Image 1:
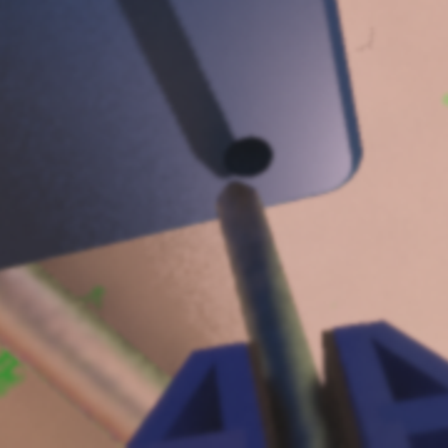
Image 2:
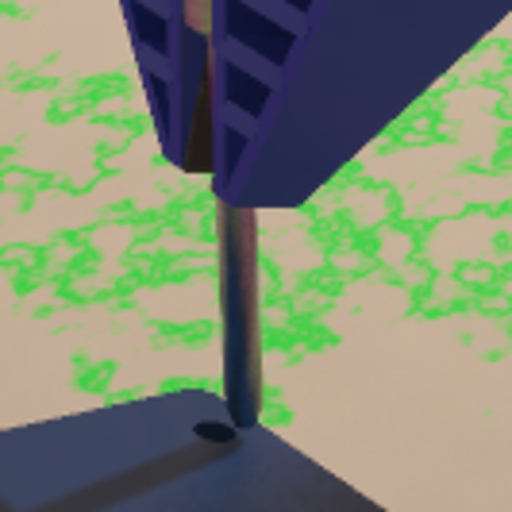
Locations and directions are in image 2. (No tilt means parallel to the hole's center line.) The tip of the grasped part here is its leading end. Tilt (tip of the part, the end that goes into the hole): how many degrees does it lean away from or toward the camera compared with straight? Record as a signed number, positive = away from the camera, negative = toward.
6°

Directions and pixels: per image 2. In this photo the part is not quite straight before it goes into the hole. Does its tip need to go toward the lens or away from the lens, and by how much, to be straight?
Toward the lens, 6°

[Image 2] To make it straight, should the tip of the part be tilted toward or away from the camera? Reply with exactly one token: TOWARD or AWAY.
TOWARD

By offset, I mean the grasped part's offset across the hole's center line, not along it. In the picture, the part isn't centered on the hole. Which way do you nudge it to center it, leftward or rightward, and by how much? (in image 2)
Leftward, 3.2 mm

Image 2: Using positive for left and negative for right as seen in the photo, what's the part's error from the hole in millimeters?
-3.2 mm

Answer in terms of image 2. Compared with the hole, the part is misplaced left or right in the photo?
Right

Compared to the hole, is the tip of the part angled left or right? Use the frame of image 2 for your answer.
Right.
